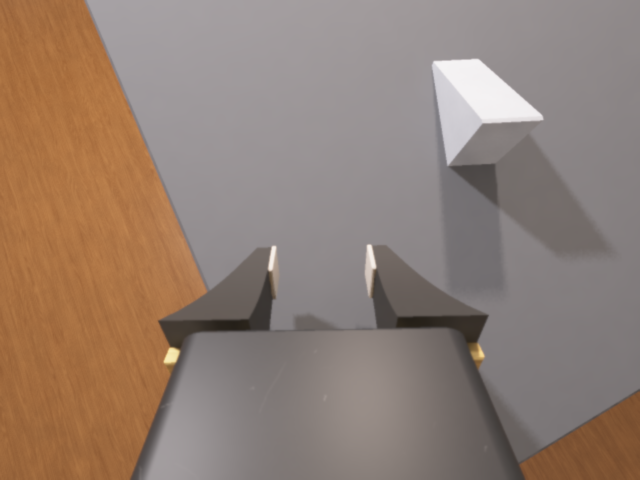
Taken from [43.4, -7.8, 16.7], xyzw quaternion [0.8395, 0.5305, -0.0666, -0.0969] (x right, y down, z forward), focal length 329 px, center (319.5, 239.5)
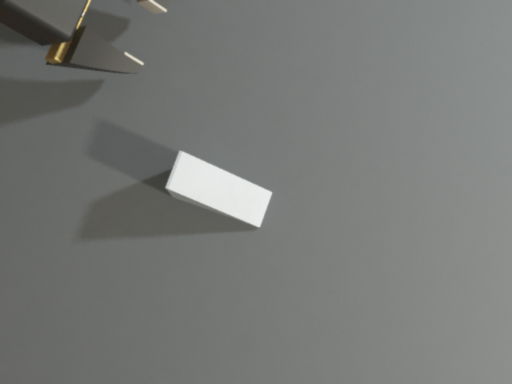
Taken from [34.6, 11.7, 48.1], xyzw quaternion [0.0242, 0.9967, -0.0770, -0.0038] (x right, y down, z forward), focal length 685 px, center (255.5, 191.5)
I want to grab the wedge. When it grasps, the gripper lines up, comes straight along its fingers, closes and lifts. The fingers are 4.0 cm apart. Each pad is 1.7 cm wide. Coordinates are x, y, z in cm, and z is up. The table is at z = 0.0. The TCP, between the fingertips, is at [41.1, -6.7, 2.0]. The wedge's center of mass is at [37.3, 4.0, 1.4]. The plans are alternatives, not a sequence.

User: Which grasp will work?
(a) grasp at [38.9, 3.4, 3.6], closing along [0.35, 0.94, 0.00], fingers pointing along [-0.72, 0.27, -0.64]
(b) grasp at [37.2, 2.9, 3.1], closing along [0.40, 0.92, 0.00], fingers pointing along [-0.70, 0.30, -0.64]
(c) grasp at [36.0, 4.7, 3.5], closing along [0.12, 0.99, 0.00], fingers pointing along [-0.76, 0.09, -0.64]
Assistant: (a)

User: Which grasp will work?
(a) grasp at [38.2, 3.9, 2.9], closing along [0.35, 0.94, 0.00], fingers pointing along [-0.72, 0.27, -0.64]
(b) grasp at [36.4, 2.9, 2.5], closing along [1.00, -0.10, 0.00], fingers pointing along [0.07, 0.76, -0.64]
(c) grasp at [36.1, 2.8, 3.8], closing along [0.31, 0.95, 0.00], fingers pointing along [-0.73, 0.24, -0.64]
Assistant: (a)

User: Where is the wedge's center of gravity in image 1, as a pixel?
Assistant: [476, 112]

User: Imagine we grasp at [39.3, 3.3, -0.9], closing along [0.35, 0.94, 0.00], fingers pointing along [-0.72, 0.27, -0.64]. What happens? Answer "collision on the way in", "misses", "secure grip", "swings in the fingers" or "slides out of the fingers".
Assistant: collision on the way in

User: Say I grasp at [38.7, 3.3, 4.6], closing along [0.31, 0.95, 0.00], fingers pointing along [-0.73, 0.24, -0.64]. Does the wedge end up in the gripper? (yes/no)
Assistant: no

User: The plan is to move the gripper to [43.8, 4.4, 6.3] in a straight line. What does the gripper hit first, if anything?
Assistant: Nothing

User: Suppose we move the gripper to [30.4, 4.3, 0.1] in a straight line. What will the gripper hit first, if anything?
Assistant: The wedge
